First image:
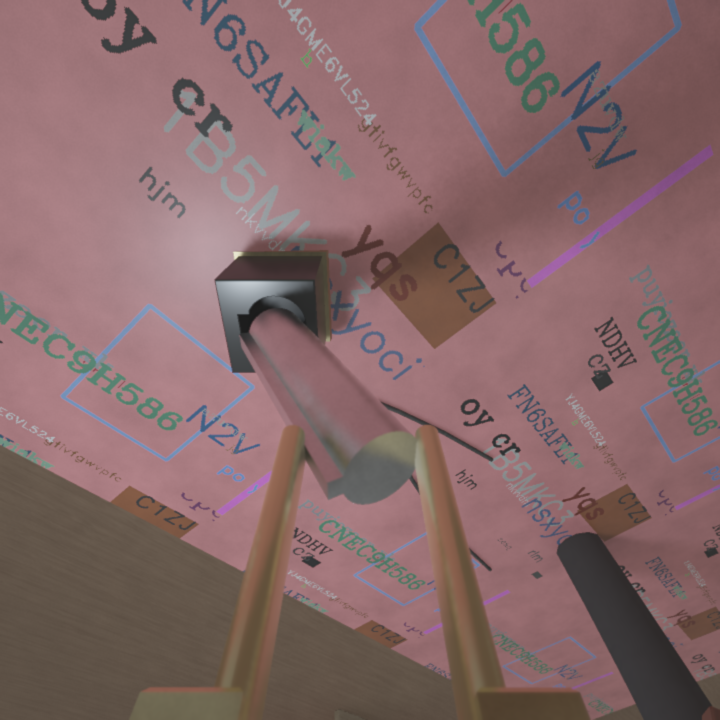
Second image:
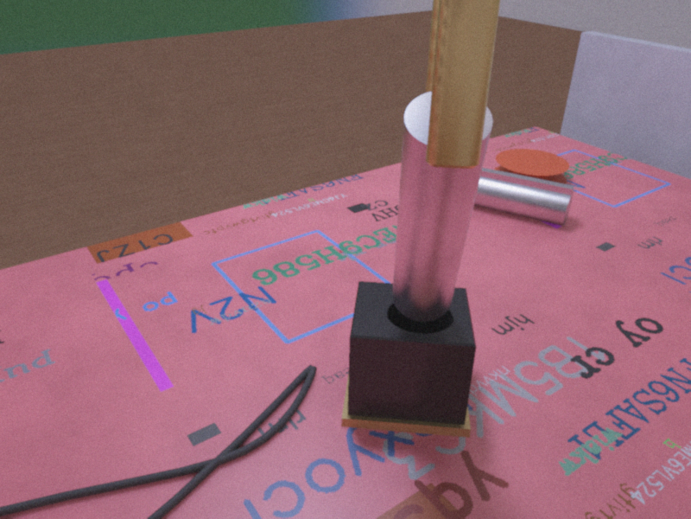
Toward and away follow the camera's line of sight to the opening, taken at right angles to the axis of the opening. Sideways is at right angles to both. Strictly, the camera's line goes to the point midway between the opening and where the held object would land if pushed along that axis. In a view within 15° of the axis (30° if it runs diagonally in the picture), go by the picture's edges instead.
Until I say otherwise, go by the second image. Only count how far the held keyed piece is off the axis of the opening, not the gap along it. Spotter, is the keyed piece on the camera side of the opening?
Yes
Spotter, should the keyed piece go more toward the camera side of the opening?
No
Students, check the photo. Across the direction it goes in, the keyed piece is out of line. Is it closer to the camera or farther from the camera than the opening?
Closer
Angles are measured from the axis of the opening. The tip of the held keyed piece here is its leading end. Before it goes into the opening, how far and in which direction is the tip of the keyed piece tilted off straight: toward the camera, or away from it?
28° away from the camera
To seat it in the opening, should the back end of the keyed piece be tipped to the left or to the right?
left
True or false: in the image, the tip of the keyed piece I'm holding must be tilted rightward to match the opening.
True
